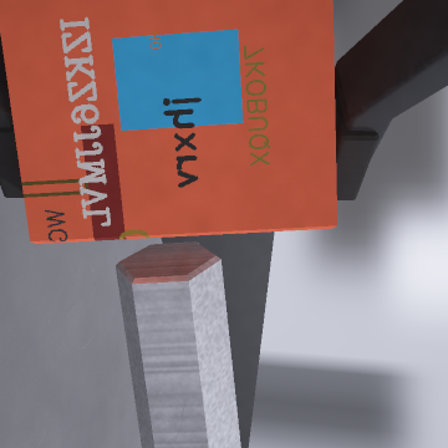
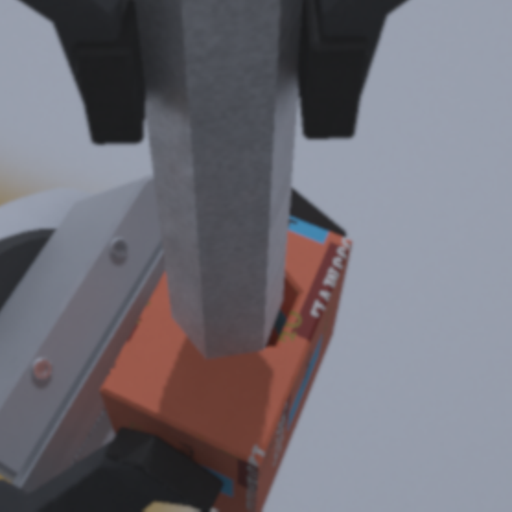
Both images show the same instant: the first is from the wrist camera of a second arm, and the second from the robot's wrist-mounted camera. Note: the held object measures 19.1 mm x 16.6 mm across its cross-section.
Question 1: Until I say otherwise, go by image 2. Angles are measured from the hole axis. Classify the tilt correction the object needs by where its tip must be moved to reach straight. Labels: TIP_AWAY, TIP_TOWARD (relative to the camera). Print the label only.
TIP_AWAY
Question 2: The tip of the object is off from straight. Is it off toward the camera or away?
toward
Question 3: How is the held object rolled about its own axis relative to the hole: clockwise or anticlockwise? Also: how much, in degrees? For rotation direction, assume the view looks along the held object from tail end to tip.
4° anticlockwise
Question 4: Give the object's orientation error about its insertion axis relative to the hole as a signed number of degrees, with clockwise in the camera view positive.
-4°
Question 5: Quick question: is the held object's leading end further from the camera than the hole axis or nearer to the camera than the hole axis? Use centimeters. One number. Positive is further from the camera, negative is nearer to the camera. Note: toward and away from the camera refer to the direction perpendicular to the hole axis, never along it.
-0.69
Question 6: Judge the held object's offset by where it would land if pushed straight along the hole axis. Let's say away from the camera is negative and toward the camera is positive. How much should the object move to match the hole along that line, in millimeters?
-6.9 mm
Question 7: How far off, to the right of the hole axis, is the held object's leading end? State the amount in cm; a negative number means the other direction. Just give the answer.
-0.22
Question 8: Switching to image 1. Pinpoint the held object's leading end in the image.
(167, 258)
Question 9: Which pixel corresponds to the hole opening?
(203, 204)
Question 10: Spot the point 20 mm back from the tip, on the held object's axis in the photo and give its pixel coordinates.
(179, 360)
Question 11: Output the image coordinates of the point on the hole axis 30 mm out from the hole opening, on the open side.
(214, 360)
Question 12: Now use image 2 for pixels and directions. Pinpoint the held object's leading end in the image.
(227, 310)
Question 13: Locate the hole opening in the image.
(239, 297)
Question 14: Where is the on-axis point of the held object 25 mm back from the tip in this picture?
(225, 235)
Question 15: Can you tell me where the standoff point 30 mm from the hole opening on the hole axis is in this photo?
(240, 217)
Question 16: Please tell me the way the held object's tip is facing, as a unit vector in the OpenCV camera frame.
[0.00, 0.66, 0.76]
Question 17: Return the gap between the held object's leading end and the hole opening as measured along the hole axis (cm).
1.01
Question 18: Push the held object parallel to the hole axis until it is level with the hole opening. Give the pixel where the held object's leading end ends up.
(227, 333)
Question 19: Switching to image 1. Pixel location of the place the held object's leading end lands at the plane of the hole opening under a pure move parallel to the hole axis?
(162, 204)
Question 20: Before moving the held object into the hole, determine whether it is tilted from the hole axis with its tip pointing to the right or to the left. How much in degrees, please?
2° left
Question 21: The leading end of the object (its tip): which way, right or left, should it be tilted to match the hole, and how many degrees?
Right, 2°
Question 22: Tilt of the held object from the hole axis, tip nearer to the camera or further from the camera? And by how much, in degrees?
1° further
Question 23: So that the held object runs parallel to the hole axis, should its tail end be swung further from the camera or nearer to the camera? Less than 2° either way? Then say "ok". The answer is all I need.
ok
